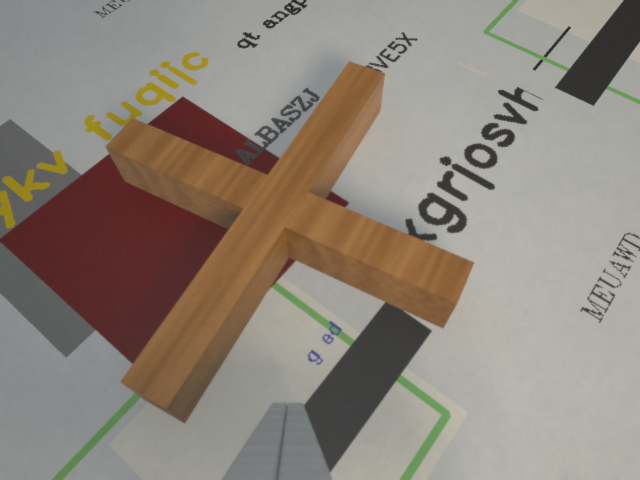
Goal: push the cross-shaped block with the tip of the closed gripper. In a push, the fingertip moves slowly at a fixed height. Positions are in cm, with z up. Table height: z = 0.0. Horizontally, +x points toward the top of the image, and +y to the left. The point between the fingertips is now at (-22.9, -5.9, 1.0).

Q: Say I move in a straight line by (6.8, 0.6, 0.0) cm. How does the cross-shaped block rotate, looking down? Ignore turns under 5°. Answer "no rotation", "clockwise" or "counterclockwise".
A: no rotation

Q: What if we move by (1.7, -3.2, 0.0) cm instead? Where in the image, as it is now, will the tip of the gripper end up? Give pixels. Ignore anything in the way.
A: (401, 366)
